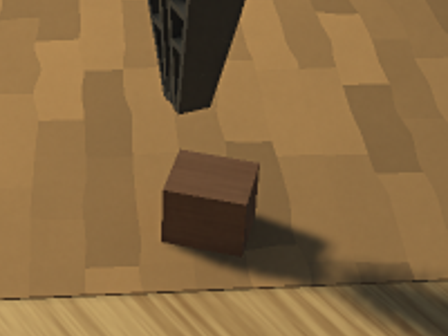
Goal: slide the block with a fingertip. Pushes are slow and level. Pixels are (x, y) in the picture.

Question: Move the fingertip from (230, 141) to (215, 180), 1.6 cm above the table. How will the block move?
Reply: It slides along with almost no turn.
